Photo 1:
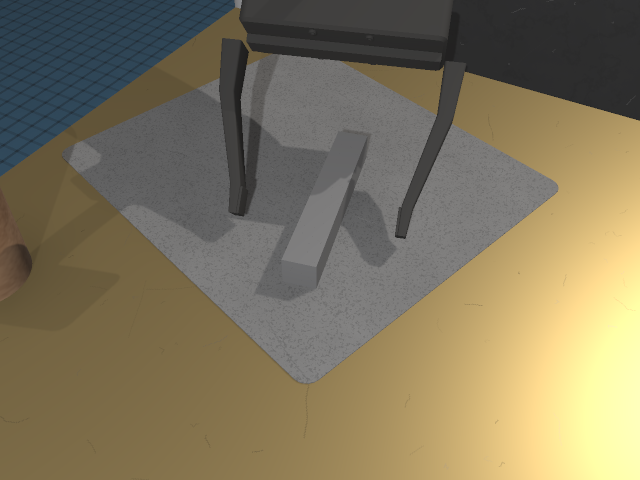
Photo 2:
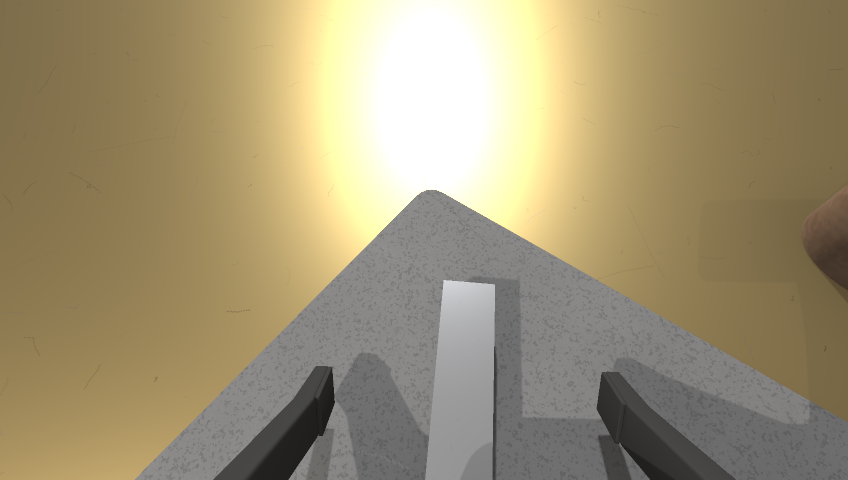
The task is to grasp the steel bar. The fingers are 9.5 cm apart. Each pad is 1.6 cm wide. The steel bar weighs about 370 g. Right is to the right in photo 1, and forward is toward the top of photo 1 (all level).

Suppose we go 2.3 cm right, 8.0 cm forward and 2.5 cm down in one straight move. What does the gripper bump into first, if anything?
The table
